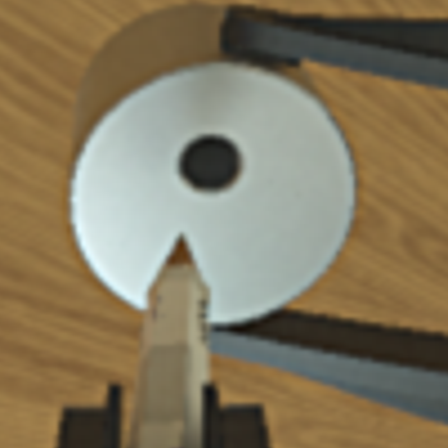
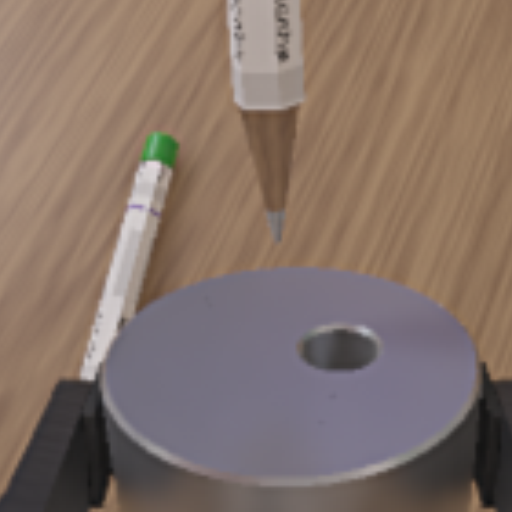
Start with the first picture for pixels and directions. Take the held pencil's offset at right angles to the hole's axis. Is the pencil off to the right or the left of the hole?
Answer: It's off to the left.
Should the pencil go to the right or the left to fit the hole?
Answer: It should go to the right.
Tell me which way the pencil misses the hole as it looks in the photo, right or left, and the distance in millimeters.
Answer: Left, 7 millimeters
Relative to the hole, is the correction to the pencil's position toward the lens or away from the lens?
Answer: Toward the lens
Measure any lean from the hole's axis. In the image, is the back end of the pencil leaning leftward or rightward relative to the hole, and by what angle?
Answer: Leftward, 5°
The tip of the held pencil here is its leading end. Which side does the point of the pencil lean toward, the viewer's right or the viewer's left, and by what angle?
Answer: The viewer's right, 5°
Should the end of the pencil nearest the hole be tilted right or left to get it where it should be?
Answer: left
